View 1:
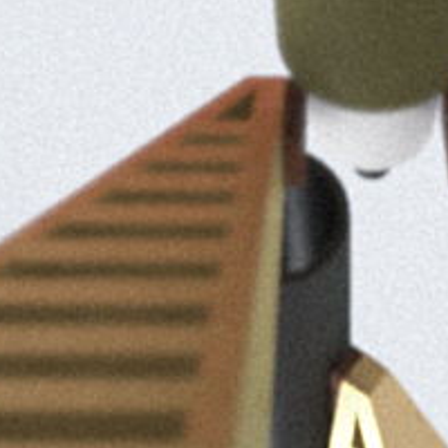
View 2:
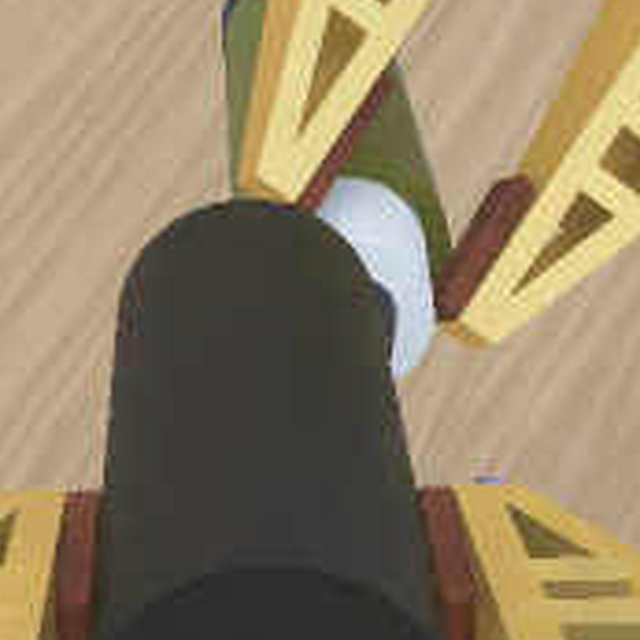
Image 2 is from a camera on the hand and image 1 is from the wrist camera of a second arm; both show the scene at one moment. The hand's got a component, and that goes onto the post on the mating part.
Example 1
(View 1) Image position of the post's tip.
(372, 163)
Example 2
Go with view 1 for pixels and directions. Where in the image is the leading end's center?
(269, 213)
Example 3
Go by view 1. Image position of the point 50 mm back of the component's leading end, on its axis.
(286, 375)
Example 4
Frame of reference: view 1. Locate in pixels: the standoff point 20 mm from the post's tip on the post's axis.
(371, 244)
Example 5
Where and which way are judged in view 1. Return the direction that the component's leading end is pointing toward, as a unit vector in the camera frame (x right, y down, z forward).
[-0.01, -0.60, -0.80]
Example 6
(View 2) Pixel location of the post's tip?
(361, 364)
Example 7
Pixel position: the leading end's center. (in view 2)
(247, 322)
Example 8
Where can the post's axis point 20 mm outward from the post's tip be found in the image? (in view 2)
(380, 472)
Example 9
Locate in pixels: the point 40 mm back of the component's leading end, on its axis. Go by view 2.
(262, 575)
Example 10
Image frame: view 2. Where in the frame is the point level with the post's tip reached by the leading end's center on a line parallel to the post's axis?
(244, 272)
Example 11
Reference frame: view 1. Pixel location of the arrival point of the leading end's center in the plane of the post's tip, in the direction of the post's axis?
(265, 169)
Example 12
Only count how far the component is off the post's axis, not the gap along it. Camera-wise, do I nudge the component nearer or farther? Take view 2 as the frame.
farther
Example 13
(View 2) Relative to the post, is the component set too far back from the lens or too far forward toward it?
Too far forward toward the lens, 9 mm.
